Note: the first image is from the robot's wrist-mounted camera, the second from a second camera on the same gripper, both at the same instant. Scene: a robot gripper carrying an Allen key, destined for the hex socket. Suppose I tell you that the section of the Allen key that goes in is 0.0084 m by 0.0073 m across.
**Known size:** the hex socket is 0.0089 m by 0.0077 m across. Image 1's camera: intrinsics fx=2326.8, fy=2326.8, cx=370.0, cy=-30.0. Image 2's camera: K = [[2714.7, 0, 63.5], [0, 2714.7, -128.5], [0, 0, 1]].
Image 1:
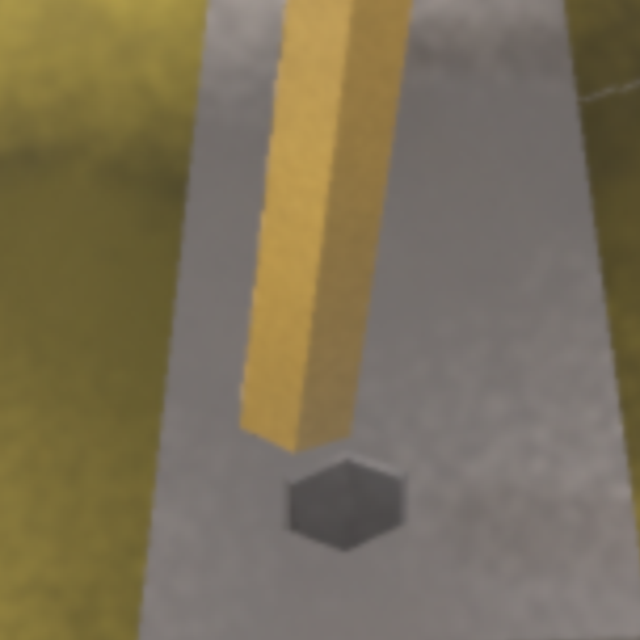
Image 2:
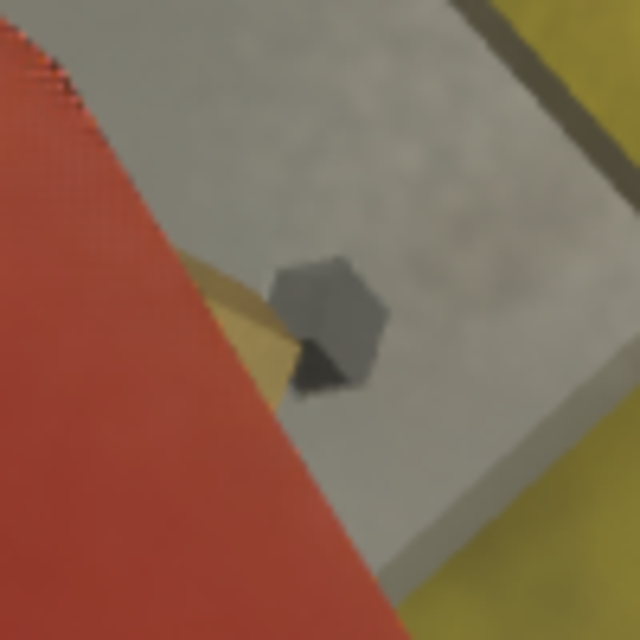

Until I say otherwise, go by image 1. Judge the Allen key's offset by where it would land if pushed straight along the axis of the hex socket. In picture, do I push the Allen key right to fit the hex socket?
Yes
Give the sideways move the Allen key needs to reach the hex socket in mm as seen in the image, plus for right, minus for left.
+3 mm
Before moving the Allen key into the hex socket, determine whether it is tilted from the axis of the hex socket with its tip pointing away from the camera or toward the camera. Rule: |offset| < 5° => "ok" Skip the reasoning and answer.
ok
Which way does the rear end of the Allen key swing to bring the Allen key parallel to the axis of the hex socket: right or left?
left
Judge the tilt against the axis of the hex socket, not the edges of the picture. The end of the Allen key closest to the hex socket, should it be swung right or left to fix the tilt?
It should be swung right.
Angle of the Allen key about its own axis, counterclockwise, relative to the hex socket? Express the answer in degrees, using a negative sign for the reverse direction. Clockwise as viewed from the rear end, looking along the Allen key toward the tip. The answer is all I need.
0
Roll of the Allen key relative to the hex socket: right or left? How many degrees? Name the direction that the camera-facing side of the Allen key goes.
0°
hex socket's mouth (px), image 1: (346, 499)
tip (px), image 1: (295, 416)
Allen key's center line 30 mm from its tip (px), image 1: (343, 35)
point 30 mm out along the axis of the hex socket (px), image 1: (311, 143)
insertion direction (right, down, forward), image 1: [0.07, 0.86, 0.51]
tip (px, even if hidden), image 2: (235, 361)
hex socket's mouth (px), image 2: (317, 324)
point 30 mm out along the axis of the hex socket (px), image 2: (90, 312)
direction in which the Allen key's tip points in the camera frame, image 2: [0.36, 0.30, 0.88]
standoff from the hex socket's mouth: 8 mm
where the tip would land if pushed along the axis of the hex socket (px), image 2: (292, 362)
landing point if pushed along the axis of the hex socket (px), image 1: (305, 508)
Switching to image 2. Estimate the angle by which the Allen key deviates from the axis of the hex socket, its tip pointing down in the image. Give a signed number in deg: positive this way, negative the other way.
8
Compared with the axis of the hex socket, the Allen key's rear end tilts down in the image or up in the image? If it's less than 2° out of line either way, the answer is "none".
up
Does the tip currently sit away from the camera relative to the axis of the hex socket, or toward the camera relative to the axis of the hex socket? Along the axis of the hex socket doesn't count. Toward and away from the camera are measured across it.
away
